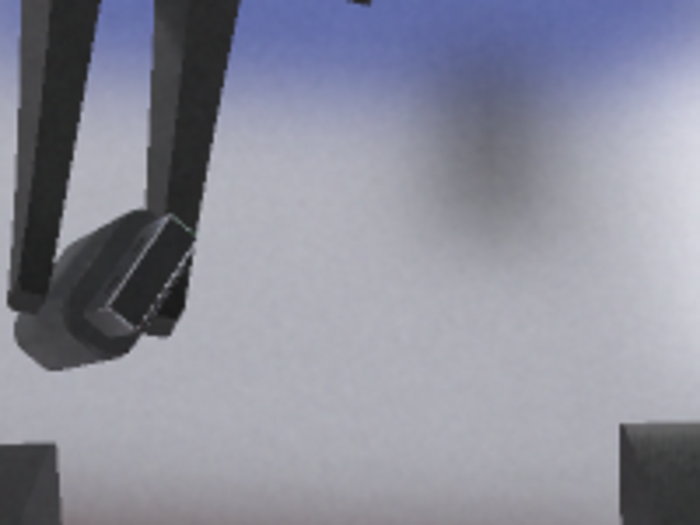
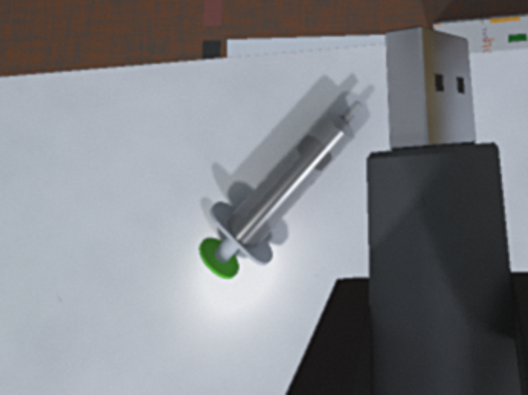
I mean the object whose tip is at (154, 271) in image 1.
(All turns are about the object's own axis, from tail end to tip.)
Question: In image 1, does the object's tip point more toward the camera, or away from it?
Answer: toward
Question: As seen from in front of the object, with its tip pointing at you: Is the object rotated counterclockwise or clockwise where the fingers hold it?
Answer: clockwise
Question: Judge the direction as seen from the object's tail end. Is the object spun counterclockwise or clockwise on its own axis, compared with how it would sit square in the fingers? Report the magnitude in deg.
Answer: counterclockwise, 26°
